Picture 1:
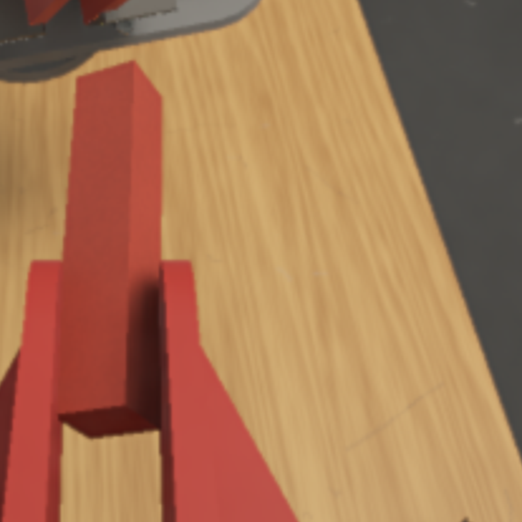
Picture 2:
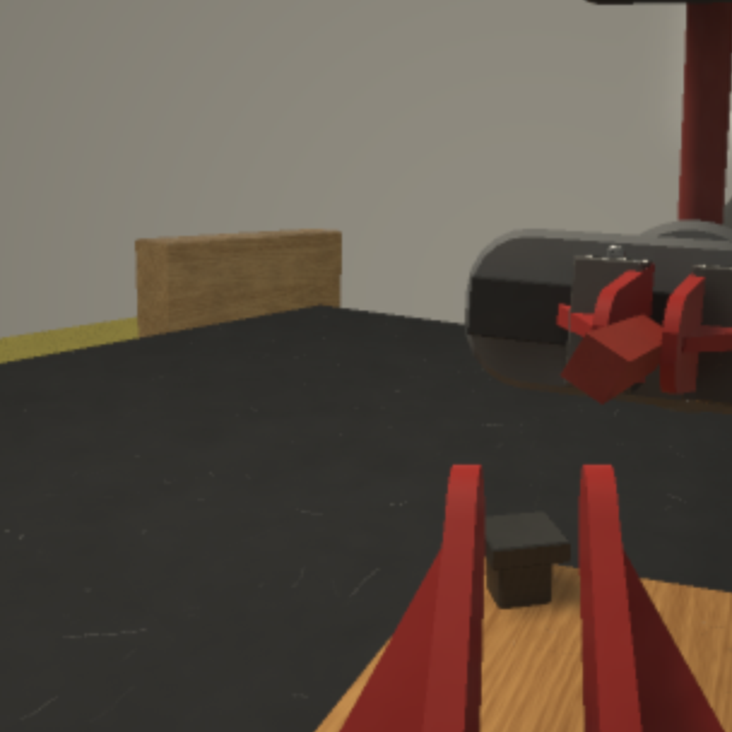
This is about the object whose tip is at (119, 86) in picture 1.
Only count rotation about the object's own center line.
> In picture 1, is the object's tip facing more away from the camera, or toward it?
away

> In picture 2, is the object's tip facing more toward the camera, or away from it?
toward

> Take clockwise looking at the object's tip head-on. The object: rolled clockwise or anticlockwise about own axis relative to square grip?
clockwise

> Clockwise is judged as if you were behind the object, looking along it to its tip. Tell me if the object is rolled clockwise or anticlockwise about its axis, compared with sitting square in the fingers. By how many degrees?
anticlockwise, 27°
